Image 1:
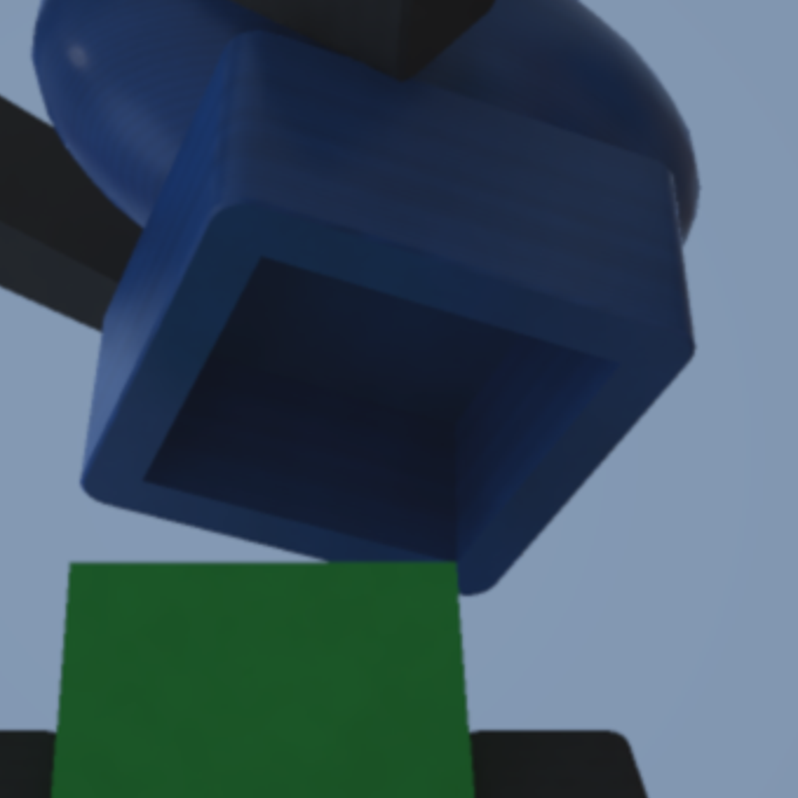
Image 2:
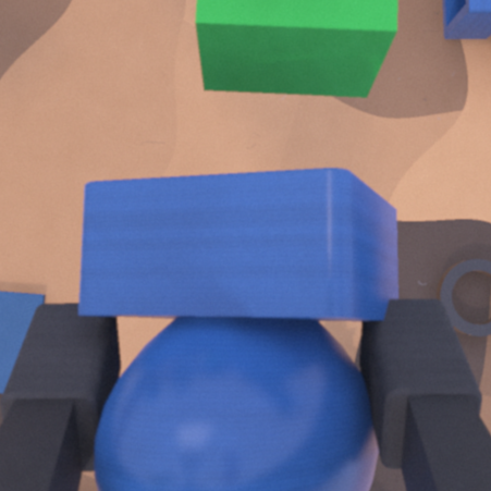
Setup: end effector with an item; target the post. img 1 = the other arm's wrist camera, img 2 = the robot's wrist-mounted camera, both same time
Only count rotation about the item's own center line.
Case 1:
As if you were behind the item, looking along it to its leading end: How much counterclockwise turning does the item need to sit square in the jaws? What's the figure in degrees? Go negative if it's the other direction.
-20
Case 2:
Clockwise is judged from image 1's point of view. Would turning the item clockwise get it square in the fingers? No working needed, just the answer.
No
